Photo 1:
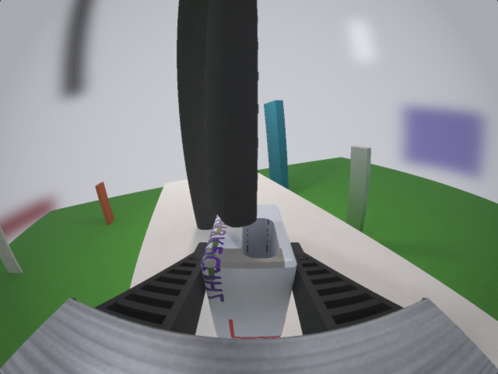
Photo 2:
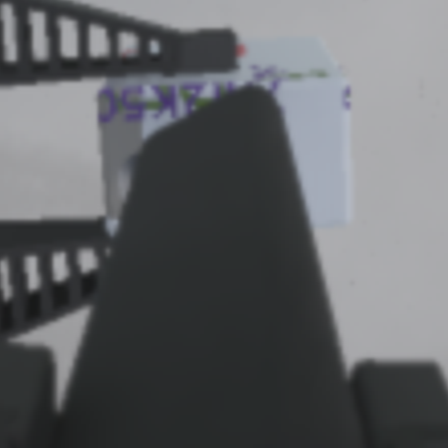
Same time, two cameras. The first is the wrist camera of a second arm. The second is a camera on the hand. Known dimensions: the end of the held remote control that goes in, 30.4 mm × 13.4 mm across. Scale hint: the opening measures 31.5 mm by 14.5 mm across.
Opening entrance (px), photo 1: (259, 234)
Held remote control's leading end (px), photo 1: (230, 211)
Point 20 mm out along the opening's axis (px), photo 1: (260, 189)
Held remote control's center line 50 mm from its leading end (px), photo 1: (228, 87)
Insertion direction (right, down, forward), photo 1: [0.00, 0.95, 0.30]
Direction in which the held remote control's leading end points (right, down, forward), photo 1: [0.00, 0.95, 0.30]
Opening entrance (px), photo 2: (191, 182)
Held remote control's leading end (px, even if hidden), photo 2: (211, 136)
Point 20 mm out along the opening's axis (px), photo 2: (188, 211)
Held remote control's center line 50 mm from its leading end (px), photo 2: (207, 214)
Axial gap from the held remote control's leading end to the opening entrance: 0.0085 m
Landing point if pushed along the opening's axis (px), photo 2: (212, 126)
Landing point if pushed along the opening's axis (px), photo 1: (231, 228)
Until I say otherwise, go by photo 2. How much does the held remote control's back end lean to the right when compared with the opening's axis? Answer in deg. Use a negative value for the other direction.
0
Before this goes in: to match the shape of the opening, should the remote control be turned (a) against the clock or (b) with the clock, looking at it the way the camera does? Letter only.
b
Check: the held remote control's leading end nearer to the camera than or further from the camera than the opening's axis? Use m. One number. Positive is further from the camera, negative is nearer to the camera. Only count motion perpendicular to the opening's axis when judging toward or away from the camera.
-0.0127
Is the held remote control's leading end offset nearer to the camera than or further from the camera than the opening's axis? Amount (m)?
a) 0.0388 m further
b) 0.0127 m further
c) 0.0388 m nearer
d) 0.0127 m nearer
d
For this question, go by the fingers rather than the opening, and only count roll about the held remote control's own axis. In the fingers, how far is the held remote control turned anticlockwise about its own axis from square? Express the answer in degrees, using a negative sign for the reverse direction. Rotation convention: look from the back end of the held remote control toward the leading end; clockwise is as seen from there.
+31
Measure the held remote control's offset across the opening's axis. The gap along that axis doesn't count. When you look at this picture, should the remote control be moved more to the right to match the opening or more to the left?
left
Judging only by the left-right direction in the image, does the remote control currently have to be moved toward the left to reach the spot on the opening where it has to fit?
Yes
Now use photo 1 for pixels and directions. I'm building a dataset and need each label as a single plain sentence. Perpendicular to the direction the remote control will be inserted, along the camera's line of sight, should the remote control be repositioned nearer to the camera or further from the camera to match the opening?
It should be repositioned nearer to the camera.
